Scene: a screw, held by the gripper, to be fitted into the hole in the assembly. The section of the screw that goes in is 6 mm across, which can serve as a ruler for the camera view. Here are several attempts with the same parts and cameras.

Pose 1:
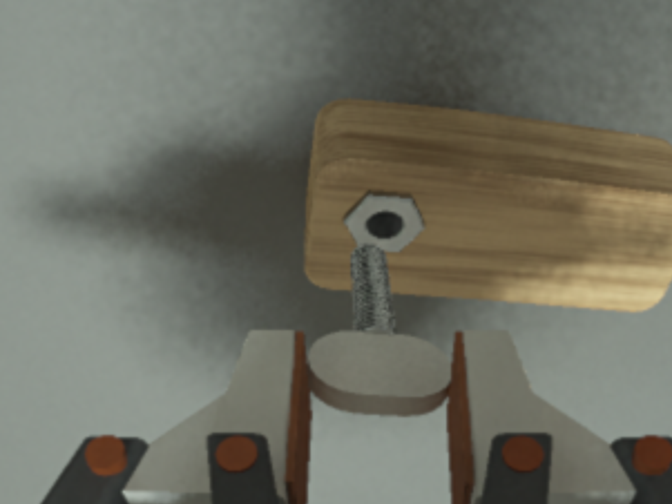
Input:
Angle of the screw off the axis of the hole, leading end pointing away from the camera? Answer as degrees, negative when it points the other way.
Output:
12.6

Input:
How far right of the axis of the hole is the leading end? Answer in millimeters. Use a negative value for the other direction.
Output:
-3.2

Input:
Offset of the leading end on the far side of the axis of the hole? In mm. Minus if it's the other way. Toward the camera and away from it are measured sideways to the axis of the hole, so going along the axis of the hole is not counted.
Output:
-4.0
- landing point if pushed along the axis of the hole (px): (365, 210)

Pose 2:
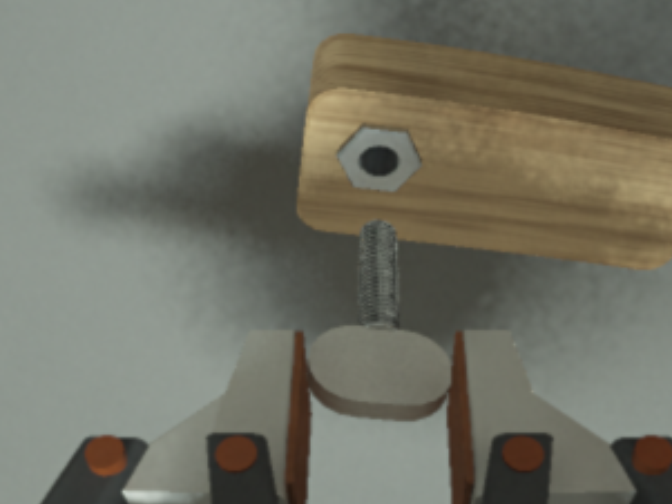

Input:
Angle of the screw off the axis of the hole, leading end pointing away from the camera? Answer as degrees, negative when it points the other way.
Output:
3.8

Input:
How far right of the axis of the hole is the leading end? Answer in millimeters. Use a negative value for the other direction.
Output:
-0.2

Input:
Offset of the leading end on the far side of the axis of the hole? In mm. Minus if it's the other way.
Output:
3.8
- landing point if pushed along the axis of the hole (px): (377, 180)

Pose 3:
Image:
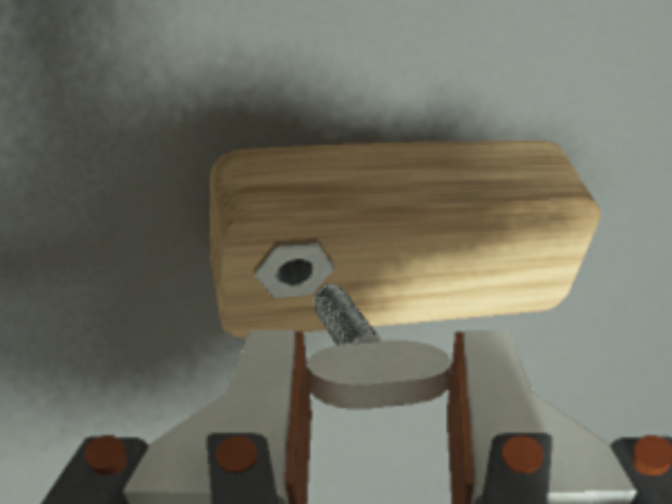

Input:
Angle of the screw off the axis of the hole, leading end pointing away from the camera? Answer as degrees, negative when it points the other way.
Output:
26.8

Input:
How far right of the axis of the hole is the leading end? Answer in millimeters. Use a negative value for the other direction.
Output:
4.4

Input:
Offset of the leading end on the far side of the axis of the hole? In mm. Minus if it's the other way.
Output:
-3.9
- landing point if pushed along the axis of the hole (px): (315, 251)

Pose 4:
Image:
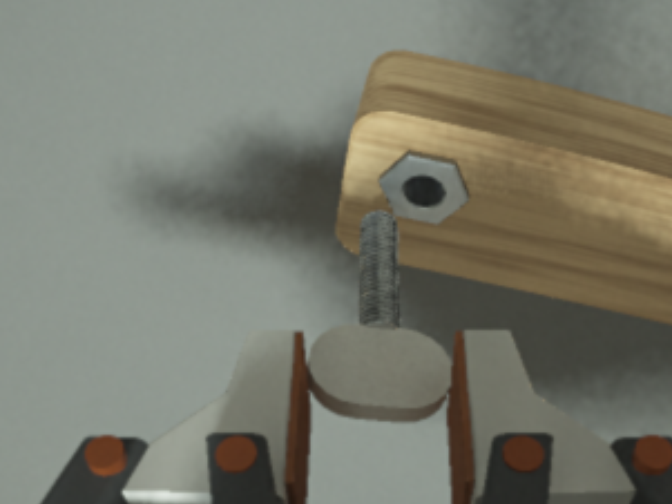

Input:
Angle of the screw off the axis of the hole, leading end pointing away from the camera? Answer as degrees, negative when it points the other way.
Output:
1.3

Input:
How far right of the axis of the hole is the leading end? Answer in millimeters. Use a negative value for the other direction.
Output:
-6.0

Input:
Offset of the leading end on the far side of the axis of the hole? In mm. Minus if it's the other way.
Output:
4.3
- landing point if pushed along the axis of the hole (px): (382, 206)

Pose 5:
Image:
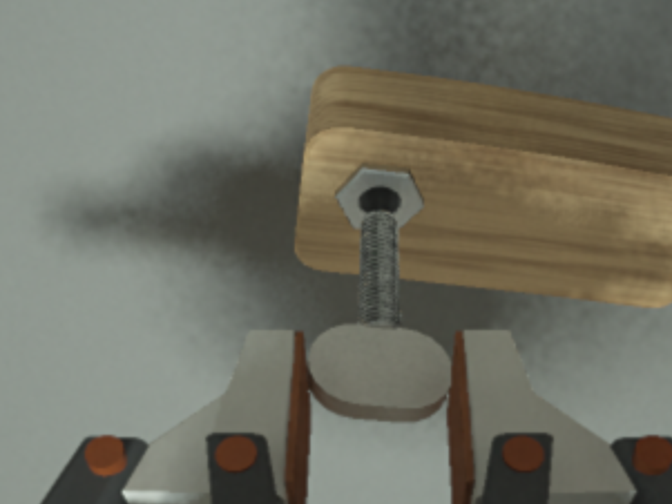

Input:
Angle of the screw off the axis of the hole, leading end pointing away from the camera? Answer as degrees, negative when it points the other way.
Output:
-0.1

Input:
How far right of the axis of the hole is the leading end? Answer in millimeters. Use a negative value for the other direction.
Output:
-0.1

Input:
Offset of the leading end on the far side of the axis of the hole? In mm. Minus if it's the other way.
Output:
0.1
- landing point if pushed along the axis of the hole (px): (379, 203)

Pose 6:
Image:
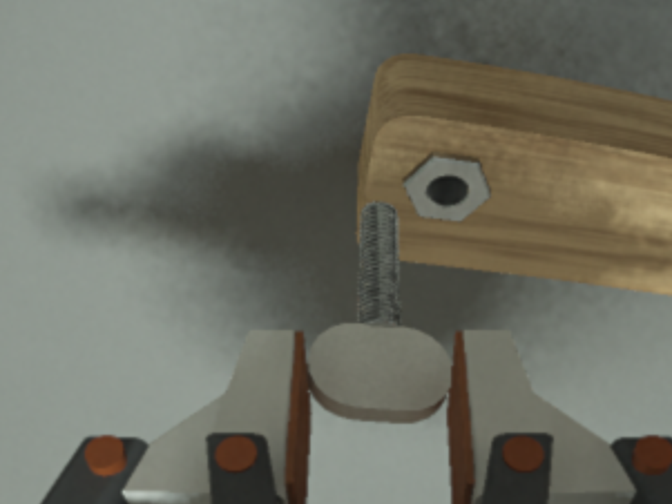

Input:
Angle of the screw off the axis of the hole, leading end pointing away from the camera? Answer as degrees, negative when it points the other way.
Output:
-3.1

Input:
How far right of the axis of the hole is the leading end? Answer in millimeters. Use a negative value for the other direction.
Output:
-10.9

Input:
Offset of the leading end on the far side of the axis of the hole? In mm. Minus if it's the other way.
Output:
-1.1
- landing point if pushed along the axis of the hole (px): (379, 189)

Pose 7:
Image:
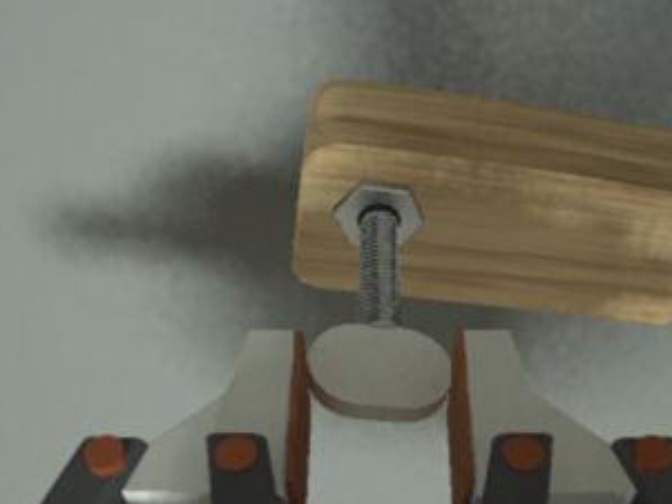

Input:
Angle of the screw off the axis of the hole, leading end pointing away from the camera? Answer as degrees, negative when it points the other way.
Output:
0.0

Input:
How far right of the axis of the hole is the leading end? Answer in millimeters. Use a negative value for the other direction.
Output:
0.0

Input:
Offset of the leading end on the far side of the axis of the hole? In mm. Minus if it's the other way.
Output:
0.0
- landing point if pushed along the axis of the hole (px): (379, 220)

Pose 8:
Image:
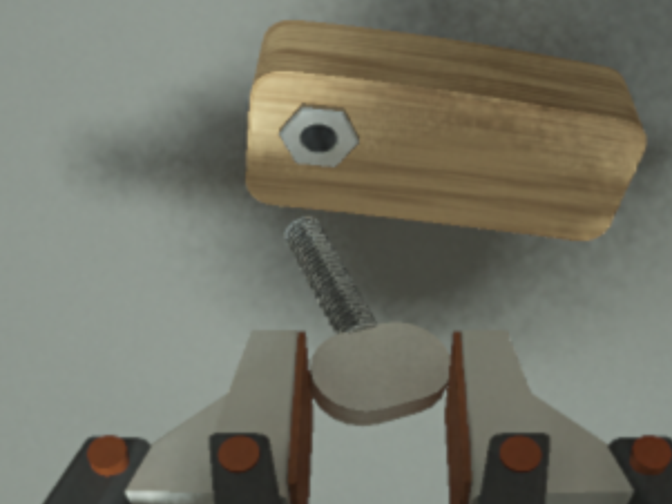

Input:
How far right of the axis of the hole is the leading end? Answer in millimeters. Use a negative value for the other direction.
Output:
-1.4

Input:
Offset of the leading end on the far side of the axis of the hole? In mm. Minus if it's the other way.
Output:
-2.3
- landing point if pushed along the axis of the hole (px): (312, 128)
